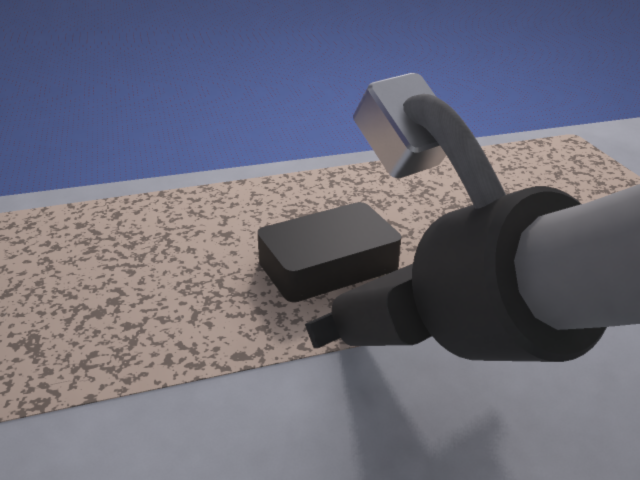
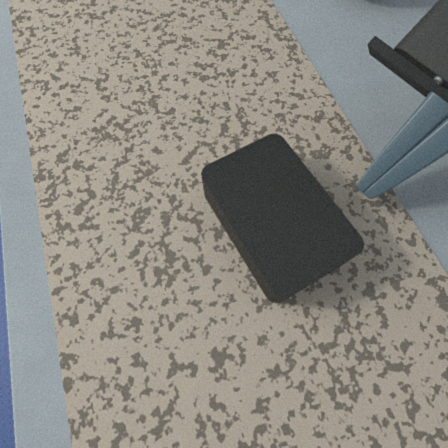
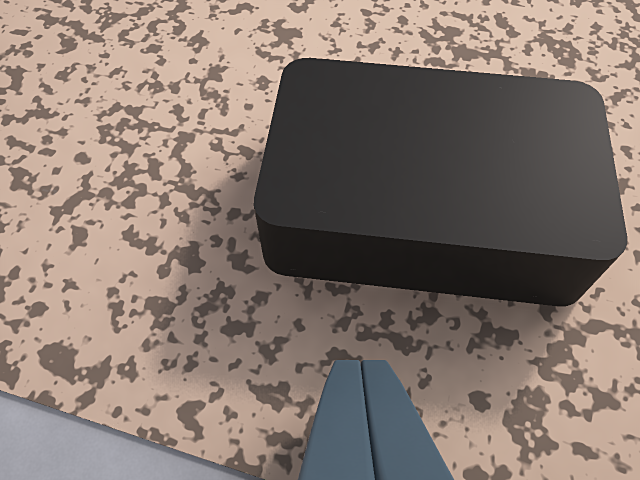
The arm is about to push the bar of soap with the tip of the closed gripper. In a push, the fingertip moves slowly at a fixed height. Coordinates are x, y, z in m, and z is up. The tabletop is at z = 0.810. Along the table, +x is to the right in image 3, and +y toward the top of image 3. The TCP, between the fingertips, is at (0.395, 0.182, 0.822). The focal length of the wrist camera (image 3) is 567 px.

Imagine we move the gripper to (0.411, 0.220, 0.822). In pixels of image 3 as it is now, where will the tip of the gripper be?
(415, 228)

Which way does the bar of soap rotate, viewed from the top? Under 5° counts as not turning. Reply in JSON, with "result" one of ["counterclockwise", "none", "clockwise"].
{"result": "none"}

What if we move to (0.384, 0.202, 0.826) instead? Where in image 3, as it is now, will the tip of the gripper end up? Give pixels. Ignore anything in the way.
(315, 284)

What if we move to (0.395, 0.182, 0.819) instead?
(359, 372)

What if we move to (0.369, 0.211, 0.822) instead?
(257, 260)
